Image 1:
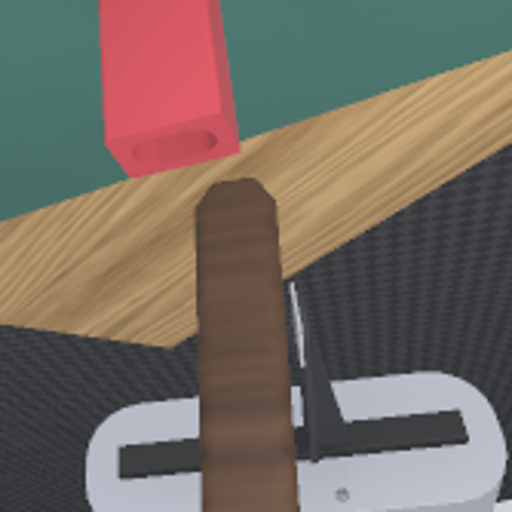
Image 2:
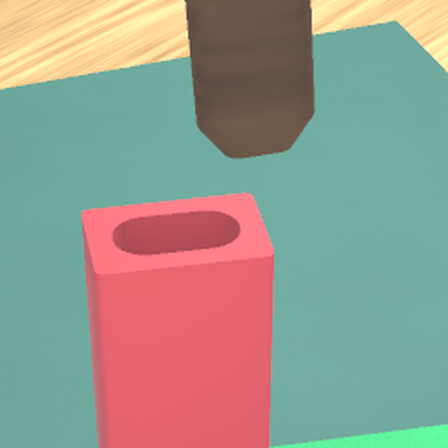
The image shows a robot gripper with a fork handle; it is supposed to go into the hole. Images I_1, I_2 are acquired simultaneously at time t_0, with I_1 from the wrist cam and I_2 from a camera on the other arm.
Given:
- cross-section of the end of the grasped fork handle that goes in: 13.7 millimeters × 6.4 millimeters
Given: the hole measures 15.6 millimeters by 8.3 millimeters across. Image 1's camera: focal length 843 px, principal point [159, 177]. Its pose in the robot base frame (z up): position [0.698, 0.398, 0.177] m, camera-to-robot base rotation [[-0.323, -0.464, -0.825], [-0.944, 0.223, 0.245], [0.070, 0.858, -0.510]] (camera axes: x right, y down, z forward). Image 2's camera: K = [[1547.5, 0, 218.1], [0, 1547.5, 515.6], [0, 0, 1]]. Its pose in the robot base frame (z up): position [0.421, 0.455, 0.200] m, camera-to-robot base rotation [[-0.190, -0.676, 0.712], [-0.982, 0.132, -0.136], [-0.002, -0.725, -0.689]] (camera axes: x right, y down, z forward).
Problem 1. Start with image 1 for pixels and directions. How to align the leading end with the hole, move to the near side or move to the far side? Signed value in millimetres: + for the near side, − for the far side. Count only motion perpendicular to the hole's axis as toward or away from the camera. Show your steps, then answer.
Image 1: leading end at [234, 185], hole at [173, 147]
Image 2: leading end at [257, 147], hole at [176, 232]
Let g be the gap along the axis, d the offset away from image 1's camera, and s the offset to the right in image 1
s ≈ 9.5 mm
In image 1 it looks 7.2 mm out along the axis: 0.84 g + 0.54 d - 0.02 s = 7.2
In image 2 it looks 9.5 mm out along the axis: 0.84 g - 0.55 d - 0.04 s = 9.5
Solving: g = 10.3 mm, d = -2.3 mm
Final answer: -2.3
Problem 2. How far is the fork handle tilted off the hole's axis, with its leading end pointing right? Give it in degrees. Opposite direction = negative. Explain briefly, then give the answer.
Leading end at [234, 185]
30 mm back along its center line: [242, 360]
If it were straight, that would be at [257, 358]
The difference has a component of 14.5 px left
At about 6.71 px/mm, that's 14.5 / 6.71 = 2.2 mm
Its back end leans asin(2.2 / 30) = 4° that way, so its leading end points right
Final answer: 4
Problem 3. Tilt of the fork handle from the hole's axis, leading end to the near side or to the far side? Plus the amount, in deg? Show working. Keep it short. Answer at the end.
Leading end at [234, 185]
30 mm back along its center line: [242, 360]
If it were straight, that would be at [257, 358]
The difference has a component of 1.0 px to the far side
At about 2.12 px/mm, that's 1.0 / 2.12 = 0.5 mm
Its back end leans asin(0.5 / 30) = 1° that way, so its leading end points to the near side
Final answer: 1° to the near side
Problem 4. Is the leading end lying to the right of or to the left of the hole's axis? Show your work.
Leading end at [234, 185], hole at [173, 147]
Gap along the axis ≈ 10.3 mm
Pushed straight in, it lands at [227, 134]
Its miss has a component of 54.6 px right
Scale that way ≈ 5.72 px/mm
Offset = 54.6 / 5.72 = 9.5 mm
Final answer: right
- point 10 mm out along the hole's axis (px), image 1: [178, 196]
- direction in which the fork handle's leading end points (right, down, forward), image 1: [0.00, -0.87, 0.49]
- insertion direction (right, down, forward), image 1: [-0.07, -0.86, 0.51]
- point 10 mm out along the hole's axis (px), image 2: [174, 158]
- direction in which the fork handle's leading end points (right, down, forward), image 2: [0.07, 0.71, 0.70]
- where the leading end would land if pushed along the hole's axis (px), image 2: [256, 223]
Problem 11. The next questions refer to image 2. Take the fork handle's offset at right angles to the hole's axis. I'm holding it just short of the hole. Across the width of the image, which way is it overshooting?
To the right.
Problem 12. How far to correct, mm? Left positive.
9.6 mm
